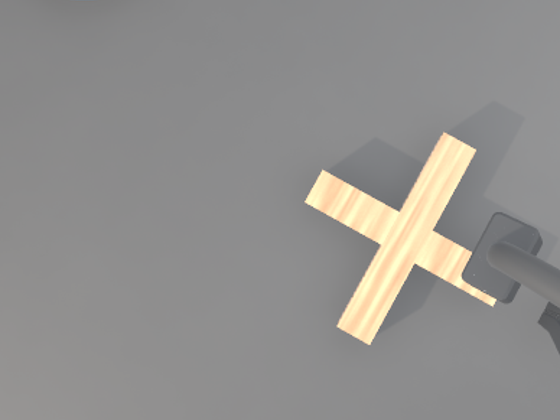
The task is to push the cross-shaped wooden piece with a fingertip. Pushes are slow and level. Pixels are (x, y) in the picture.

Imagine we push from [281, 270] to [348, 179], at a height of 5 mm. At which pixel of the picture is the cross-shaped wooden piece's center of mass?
[406, 237]

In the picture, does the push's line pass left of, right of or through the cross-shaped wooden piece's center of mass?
Left of it

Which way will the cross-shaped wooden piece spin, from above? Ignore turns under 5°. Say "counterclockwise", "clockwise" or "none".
clockwise
